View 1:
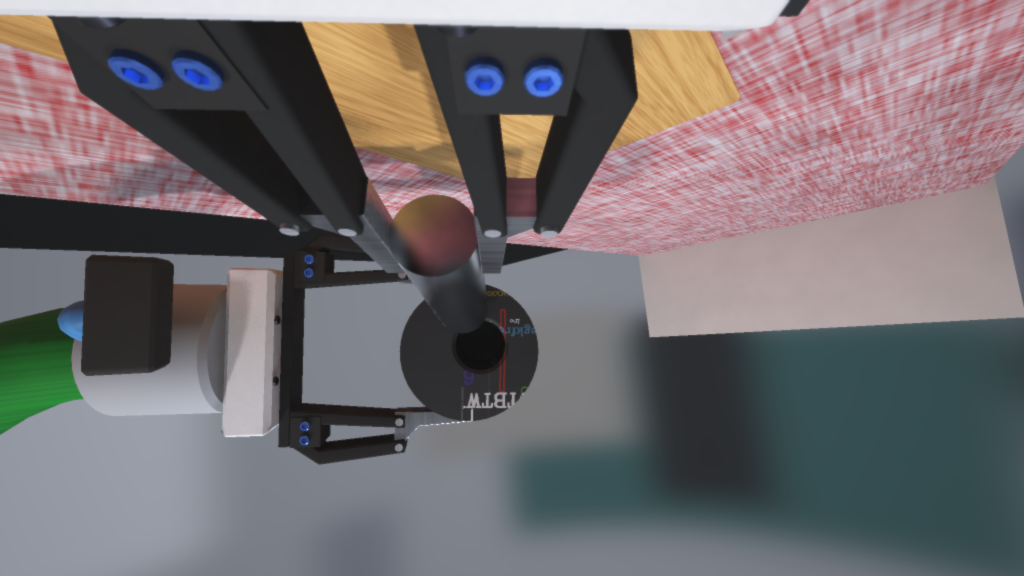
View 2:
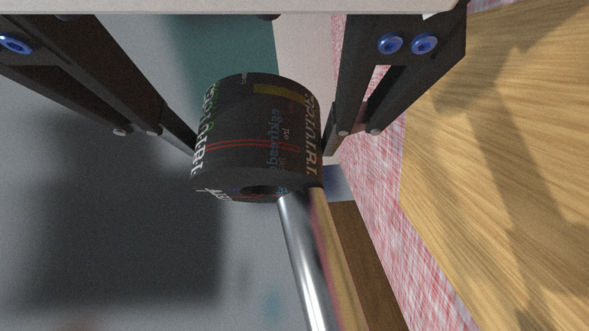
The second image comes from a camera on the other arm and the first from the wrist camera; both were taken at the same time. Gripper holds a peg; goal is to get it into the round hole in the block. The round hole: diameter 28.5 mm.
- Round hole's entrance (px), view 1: [480, 345]
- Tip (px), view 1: [462, 308]
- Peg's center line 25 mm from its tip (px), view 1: [458, 296]
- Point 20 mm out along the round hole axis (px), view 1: [479, 350]
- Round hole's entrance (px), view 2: [265, 192]
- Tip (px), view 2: [299, 196]
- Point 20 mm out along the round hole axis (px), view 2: [264, 224]
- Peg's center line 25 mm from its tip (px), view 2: [312, 240]
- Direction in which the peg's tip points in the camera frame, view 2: [-0.26, -0.89, 0.39]
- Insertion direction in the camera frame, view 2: [0.00, -0.93, 0.36]
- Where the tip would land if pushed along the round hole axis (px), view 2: [299, 188]
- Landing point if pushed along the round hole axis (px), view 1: [463, 308]
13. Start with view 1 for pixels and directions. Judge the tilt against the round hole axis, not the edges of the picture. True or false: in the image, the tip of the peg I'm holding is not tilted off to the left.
True
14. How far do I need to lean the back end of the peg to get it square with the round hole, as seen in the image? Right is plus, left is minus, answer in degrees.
2°
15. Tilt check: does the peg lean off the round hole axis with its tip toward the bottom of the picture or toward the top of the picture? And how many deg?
15° down
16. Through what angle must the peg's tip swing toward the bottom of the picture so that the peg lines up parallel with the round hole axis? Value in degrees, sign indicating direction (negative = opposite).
-15
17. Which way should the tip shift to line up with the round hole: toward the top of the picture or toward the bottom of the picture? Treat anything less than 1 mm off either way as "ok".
Down
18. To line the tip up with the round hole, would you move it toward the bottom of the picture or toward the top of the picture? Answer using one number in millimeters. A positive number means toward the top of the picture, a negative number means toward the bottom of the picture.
-21.3
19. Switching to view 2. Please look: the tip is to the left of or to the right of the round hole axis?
Right
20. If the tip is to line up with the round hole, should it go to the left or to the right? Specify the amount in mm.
20.7 mm left
